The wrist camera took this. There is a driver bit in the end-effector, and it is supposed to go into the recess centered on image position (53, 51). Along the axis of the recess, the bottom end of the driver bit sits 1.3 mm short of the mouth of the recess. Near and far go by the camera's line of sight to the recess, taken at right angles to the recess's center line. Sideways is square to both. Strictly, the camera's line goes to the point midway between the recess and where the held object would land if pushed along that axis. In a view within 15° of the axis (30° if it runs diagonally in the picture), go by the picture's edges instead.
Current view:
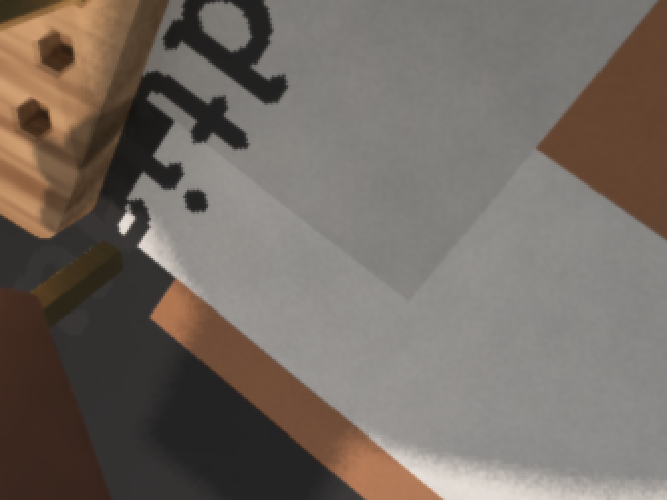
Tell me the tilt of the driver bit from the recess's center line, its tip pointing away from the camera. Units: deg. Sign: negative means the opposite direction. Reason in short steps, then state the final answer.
If it were straight, the driver bit would be seen about 36° from end-on
It's seen about 36° from end-on
Its rear end leans 36 - 36 = 0°
So: 0
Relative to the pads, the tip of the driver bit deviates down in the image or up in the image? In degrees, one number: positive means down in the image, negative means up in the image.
0
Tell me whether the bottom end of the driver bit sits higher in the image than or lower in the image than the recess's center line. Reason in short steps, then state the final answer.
Tip at (107, 258), recess at (53, 51)
Gap along the axis ≈ 1.3 mm
Pushed straight in, it lands at (111, 255)
Its miss has a component of 204.8 px down in the image
Scale that way ≈ 7.53 px/mm
Offset = 204.8 / 7.53 = 27.2 mm
So: lower
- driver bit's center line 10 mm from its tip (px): (70, 286)
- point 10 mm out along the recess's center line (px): (13, 68)
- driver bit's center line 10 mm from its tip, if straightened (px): (70, 286)
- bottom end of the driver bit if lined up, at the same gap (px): (49, 53)
